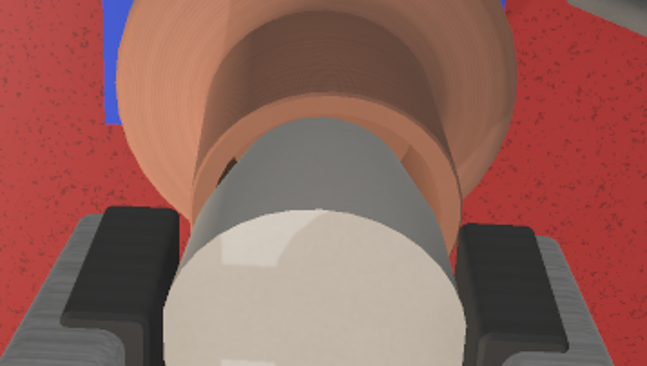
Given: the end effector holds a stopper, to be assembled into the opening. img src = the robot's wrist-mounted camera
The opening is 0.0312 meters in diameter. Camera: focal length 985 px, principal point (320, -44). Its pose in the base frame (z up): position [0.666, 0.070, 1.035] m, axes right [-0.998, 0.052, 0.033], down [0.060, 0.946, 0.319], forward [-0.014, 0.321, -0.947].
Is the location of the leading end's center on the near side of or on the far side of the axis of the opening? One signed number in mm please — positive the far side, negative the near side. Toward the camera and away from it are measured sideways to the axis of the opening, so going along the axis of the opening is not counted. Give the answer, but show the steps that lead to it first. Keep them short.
Leading end at (320, 196), opening at (326, 217)
Gap along the axis ≈ 2.5 mm
Pushed straight in, it lands at (319, 186)
Its miss has a component of 31.3 px to the near side
Scale that way ≈ 6.44 px/mm
Offset = 31.3 / 6.44 = 4.9 mm
So: -4.9
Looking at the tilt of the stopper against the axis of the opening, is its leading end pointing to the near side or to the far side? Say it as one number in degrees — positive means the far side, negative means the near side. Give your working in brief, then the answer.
Leading end at (320, 196)
20 mm back along its center line: (315, 294)
If it were straight, that would be at (326, 294)
The difference has a component of 1.2 px to the near side
At about 7.47 px/mm, that's 1.2 / 7.47 = 0.2 mm
Its back end leans asin(0.2 / 20) = 1° that way, so its leading end points to the far side
So: 1
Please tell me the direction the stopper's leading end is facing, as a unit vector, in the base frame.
[-0.06, 0.01, -1.00]
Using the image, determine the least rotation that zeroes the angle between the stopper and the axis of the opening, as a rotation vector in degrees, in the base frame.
[0, -3, 0]
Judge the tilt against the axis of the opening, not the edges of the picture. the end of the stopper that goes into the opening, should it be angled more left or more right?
left
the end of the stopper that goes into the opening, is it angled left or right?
right
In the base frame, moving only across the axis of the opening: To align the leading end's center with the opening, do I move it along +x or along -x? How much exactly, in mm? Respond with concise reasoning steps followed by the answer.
Move right ≈ 0.7 mm, along [-1.00, 0.00, 0.00]
Move to the far side ≈ 4.9 mm, along [0.00, 1.00, 0.00]
x: 0.7 × -1.0 + 4.9 × 0.0 = -0.7 mm
So: -x, 0.7 mm
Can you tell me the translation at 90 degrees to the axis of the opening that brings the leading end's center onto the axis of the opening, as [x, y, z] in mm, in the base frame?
[-0.7, 4.9, 0.0]
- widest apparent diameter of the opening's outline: 230 px
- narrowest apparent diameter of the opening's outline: 197 px
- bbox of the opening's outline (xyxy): [212, 114, 441, 312]
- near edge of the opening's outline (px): (320, 114)
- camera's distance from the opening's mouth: 13.8 cm
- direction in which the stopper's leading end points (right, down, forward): [0.03, -0.31, 0.95]
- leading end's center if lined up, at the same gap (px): (327, 228)
